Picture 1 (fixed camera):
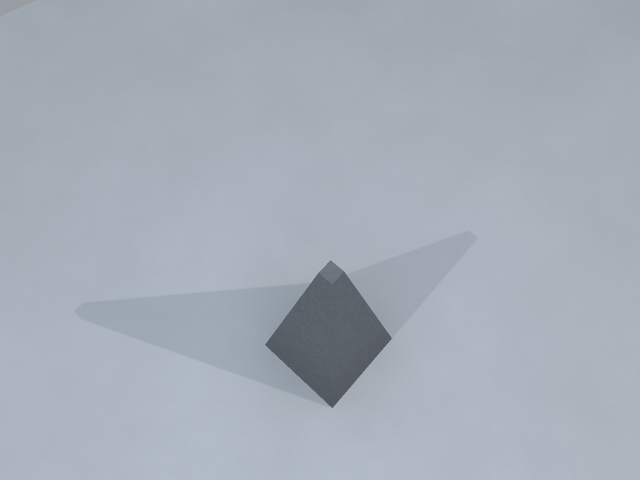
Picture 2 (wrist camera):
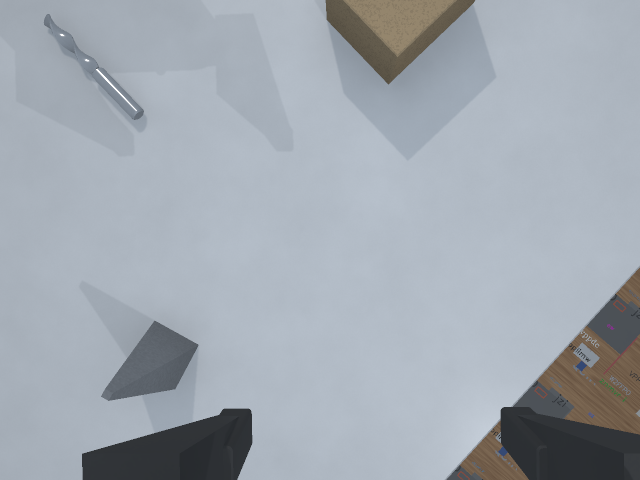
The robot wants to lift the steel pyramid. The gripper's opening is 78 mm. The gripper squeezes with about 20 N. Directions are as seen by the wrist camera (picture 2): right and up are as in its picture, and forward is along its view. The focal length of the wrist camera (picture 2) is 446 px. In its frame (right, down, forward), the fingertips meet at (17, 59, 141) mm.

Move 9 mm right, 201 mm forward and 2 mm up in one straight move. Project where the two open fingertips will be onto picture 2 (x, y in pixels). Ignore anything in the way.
(303, 314) and (405, 313)

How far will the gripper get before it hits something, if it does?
About 166 mm

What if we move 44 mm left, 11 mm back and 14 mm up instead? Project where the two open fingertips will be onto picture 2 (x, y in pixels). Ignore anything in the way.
(97, 396) and (362, 394)
